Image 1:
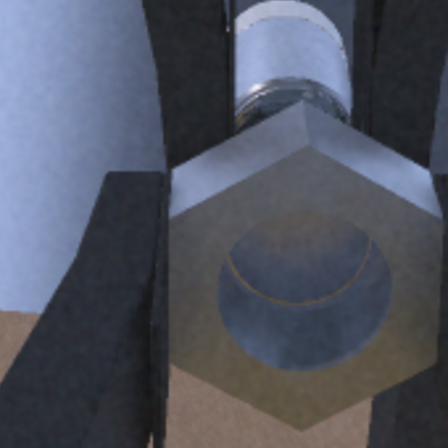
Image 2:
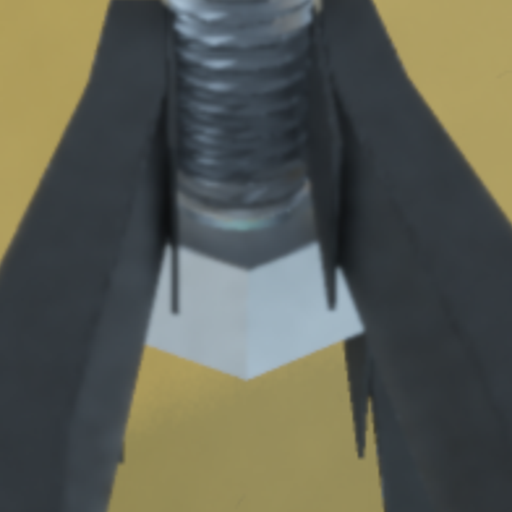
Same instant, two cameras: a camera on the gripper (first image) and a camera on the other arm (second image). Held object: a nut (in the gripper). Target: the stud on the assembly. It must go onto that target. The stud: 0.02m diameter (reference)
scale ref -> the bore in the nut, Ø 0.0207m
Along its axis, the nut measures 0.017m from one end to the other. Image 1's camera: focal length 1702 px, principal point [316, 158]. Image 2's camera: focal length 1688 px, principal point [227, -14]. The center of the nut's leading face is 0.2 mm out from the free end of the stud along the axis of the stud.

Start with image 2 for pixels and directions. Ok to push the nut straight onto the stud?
Yes. It's lined up and straight, so push it straight on.
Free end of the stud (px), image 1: [297, 238]
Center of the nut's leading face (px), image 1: [299, 237]
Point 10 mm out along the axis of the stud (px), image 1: [300, 269]
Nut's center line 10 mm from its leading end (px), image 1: [302, 269]
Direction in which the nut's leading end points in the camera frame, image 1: [-0.04, -0.34, 0.94]
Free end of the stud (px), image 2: [239, 180]
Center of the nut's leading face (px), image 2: [240, 182]
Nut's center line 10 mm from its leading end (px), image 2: [240, 245]
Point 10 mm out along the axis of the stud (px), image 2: [238, 243]
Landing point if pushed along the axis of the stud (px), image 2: [240, 180]
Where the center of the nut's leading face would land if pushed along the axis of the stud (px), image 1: [299, 236]
